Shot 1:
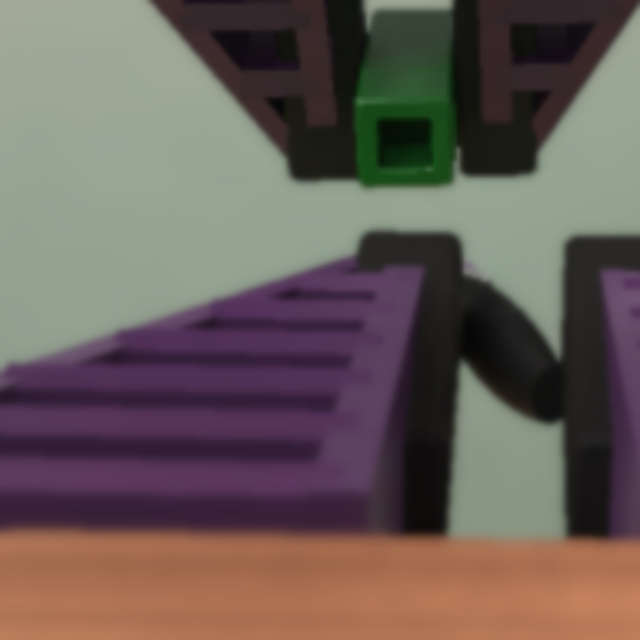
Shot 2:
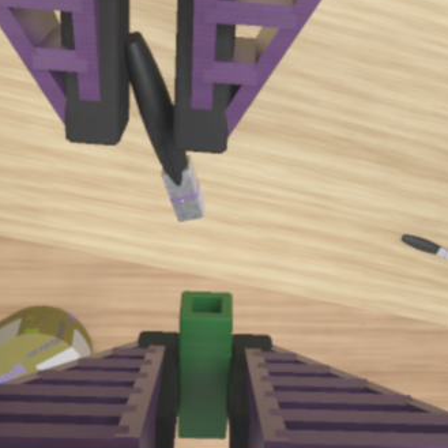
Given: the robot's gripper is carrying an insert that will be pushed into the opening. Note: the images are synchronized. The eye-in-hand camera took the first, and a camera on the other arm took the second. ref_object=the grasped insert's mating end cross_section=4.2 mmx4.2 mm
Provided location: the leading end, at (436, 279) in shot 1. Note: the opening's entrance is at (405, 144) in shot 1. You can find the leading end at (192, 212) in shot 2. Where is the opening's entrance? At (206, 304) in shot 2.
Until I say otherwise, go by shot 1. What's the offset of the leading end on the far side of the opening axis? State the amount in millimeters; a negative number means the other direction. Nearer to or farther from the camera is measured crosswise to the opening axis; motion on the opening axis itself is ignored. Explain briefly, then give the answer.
Shot 1: leading end at (436, 279), opening at (405, 144)
Shot 2: leading end at (192, 212), opening at (206, 304)
Let g be the gap along the axis, d the offset away from shot 1's camera, and s the offset to the right in shot 1
s ≈ 3.4 mm
In shot 1 it looks 10.2 mm out along the axis: 0.38 g + 0.92 d - 0.03 s = 10.2
In shot 2 it looks 14.0 mm out along the axis: 0.85 g + 0.53 d + 0.06 s = 14.0
Solving: g = 12.5 mm, d = 6.1 mm
So: 6.1
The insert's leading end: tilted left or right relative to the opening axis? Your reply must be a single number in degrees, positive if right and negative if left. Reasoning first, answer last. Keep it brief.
Leading end at (436, 279)
20 mm back along its center line: (510, 355)
If it were straight, that would be at (429, 411)
The difference has a component of 77.0 px right
At about 14.6 px/mm, that's 77.0 / 14.6 = 5.3 mm
Its tail end leans asin(5.3 / 20) = 15° that way, so its leading end points left
So: -15
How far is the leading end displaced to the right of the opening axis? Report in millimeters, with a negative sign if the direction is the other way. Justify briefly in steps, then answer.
Leading end at (436, 279), opening at (405, 144)
Gap along the axis ≈ 12.5 mm
Pushed straight in, it lands at (439, 212)
Its miss has a component of 40.2 px right
Scale that way ≈ 11.91 px/mm
Offset = 40.2 / 11.91 = 3.4 mm
So: 3.4
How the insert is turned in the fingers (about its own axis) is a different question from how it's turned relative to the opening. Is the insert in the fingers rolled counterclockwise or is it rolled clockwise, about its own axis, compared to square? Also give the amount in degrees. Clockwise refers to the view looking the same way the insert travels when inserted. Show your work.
Across its leading end, its midline runs from (410, 282) to (462, 277)
Square in the fingers, that would run from (410, 281) to (462, 277)
So it's rolled about 2° counterclockwise
So: counterclockwise, 2°
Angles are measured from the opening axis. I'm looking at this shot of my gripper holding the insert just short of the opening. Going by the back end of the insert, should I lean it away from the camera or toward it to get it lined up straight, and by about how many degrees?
Away from the camera, 12°
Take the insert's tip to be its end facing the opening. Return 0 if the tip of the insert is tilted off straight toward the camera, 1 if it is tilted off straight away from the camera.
1
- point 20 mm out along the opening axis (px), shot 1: (393, 249)
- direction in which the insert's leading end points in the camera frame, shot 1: [-0.32, -0.16, 0.93]
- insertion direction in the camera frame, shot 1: [-0.04, -0.35, 0.94]
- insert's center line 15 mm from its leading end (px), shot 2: (163, 128)
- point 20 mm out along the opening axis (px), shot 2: (210, 184)
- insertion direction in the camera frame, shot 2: [-0.05, 0.87, 0.49]
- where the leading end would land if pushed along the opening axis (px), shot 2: (190, 282)
